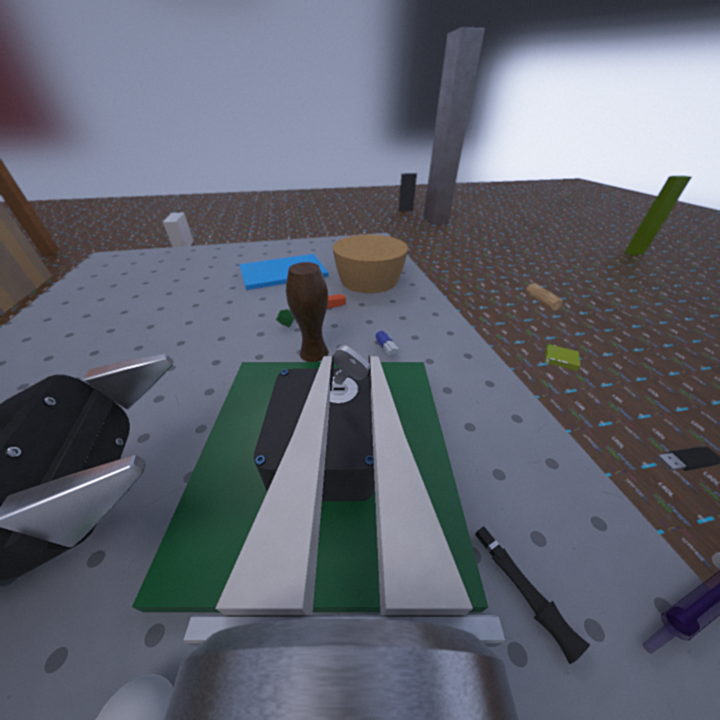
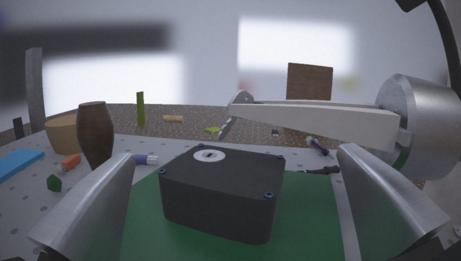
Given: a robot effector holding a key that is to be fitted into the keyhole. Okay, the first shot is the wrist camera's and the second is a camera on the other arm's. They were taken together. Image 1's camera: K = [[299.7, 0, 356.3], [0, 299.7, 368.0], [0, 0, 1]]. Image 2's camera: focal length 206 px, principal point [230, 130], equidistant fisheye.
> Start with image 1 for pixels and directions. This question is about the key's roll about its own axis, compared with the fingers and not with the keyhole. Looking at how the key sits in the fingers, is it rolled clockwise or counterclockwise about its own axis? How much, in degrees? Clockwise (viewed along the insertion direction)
Hard to tell from this view: probably between 39.0° clockwise and 11.0° clockwise. A closer look or another angle would help.
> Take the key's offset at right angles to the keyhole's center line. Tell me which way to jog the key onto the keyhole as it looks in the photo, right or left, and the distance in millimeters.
Right, 1.6 millimeters
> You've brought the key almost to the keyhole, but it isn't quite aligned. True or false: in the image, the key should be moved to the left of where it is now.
False
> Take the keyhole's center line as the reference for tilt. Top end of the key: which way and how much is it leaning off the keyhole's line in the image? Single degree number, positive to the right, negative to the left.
15.6°
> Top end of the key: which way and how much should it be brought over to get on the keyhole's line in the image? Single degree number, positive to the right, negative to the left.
-15.6°
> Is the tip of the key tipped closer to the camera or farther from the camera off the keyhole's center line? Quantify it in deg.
Farther, 28.8°
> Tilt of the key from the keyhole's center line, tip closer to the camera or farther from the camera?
Farther
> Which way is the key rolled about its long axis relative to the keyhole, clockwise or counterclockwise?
Clockwise
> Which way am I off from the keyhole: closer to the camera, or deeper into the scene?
Closer to the camera.
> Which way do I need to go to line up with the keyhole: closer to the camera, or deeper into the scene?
Deeper into the scene.
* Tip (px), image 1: [336, 381]
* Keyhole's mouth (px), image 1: [339, 388]
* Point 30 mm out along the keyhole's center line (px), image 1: [337, 357]
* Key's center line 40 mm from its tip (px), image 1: [353, 360]
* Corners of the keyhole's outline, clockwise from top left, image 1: [333, 387], [344, 387], [344, 390], [333, 390]
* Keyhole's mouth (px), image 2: [209, 155]
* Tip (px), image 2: [218, 139]
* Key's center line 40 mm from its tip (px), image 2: [244, 99]
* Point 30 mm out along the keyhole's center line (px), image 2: [209, 121]
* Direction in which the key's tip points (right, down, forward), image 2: [-0.54, 0.84, 0.08]
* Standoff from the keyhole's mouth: 15.8 mm
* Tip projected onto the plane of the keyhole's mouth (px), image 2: [218, 157]
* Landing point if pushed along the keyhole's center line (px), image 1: [337, 397]
